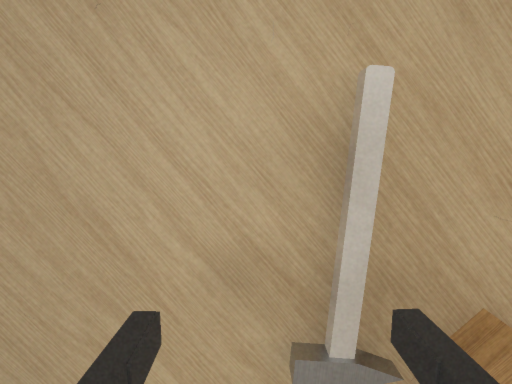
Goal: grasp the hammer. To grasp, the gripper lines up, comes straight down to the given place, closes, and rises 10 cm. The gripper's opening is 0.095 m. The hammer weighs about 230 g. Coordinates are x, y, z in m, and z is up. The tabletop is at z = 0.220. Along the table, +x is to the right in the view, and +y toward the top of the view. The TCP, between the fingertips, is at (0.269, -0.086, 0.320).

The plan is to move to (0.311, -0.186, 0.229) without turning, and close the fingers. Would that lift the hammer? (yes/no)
no

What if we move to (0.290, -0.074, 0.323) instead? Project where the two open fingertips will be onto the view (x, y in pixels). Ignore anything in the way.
(211, 304) and (449, 302)

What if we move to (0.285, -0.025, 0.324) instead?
(195, 179) and (449, 178)

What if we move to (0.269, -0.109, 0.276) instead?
(184, 321) and (355, 319)

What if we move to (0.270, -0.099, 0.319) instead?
(165, 354) and (390, 352)

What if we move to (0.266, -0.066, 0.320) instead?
(150, 281) and (386, 280)

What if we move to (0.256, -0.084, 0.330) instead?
(118, 339) and (369, 336)

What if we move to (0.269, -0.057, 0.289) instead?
(175, 236) and (367, 235)
